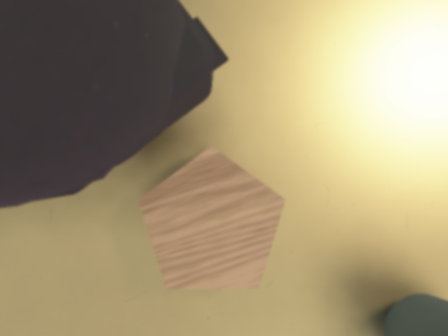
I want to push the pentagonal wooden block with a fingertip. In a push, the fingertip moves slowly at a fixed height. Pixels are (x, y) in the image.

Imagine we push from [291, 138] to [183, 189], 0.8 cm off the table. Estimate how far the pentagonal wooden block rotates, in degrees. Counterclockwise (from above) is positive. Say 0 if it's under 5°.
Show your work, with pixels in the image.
In the image, it goes mostly left.
The center of mass is at [211, 220].
The push's line passes above the center of mass.
Pushing left, above the center of mass, turns it counterclockwise.
Answer: 45
